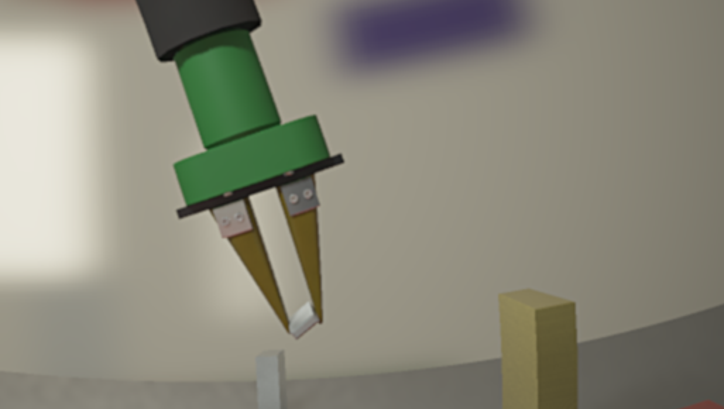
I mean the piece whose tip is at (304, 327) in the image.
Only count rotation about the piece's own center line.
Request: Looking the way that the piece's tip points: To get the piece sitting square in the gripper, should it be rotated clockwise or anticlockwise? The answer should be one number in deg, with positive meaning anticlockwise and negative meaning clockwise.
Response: 23
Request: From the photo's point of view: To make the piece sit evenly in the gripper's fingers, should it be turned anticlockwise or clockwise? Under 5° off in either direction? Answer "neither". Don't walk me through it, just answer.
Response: Clockwise
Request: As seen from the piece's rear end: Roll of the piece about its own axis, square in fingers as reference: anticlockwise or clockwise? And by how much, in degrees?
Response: 23° clockwise
